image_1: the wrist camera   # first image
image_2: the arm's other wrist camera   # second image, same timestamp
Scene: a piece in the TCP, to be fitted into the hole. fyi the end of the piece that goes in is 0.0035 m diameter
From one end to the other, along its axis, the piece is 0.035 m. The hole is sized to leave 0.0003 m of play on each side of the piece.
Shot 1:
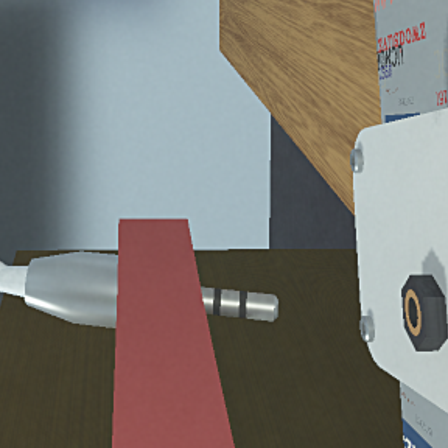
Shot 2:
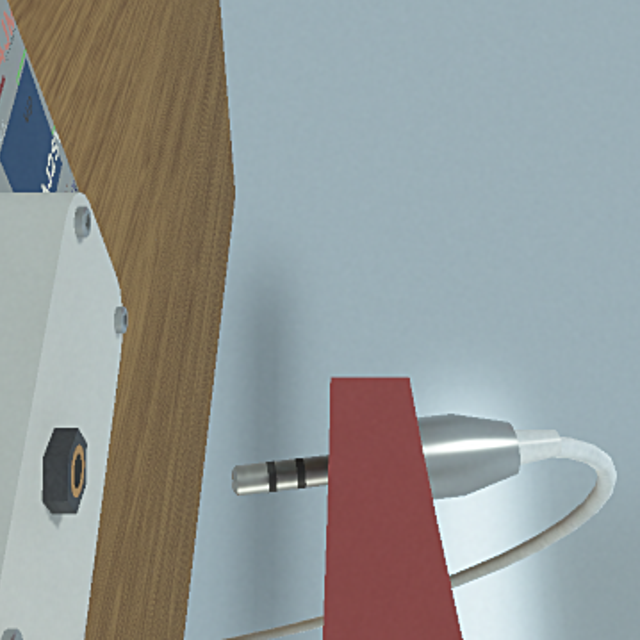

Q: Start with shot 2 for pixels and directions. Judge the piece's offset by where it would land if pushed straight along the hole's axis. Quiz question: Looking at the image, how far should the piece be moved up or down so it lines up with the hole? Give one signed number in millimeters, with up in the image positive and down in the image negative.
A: +1.3 mm

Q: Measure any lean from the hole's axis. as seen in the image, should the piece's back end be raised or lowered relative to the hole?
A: it should be lowered.

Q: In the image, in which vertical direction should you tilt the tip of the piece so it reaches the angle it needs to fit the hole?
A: Up

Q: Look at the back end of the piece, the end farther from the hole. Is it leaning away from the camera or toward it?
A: Away

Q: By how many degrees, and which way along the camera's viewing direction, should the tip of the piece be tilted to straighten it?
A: 7° away from the camera
